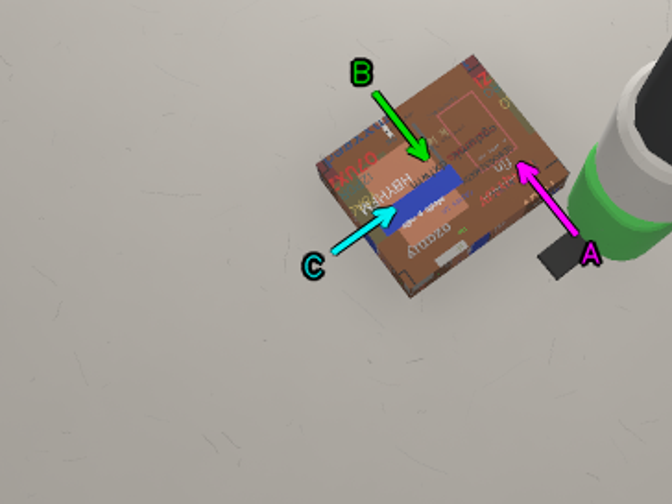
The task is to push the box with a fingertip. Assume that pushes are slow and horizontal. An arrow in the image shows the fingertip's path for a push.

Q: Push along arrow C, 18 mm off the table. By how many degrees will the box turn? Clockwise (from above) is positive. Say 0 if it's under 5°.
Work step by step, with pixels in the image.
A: The push goes from [334, 251] to [392, 210].
In the image, it goes mostly right.
The center of mass is at [441, 176].
The push's line passes through the center of mass.
Pushing right, through the center of mass, slides it with almost no turn.
Answer: 0
